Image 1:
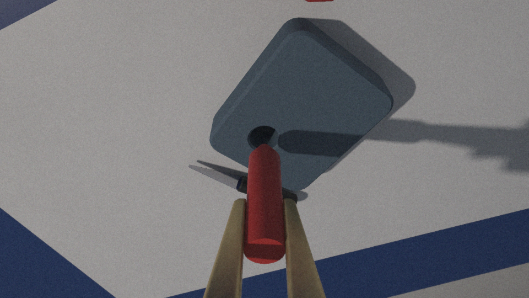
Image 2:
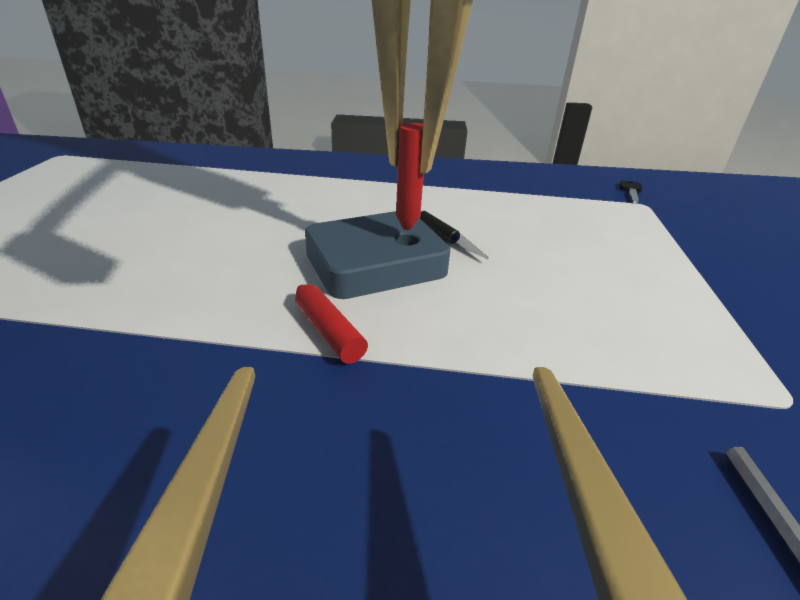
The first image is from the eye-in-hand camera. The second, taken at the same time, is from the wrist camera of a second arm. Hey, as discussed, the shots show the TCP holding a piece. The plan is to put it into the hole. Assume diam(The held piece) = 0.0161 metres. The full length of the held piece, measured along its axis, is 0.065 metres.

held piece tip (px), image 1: [264, 148]
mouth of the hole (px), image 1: [264, 139]
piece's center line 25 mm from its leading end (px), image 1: [264, 180]
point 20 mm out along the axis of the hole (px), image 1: [264, 162]
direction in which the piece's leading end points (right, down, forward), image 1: [0.00, -0.61, 0.79]
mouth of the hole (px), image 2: [406, 238]
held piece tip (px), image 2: [407, 228]
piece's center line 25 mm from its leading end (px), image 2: [409, 192]
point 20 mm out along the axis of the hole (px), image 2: [408, 210]
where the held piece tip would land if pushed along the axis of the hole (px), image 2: [406, 238]
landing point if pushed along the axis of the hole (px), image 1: [264, 139]

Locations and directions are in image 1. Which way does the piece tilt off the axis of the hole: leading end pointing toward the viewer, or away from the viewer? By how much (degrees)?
0°

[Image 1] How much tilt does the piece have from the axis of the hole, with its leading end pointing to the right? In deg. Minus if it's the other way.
0

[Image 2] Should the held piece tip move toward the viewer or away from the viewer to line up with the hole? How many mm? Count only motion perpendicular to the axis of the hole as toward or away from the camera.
0.0 mm
